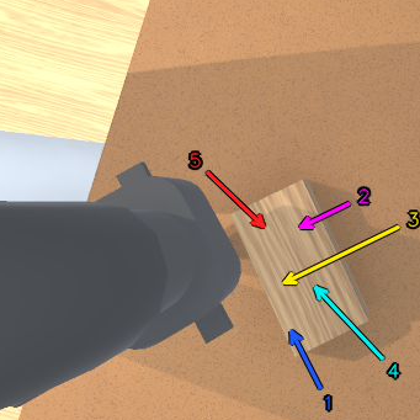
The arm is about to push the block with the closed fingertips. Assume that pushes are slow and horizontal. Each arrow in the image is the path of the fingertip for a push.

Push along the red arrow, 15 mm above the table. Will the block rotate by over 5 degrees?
No.
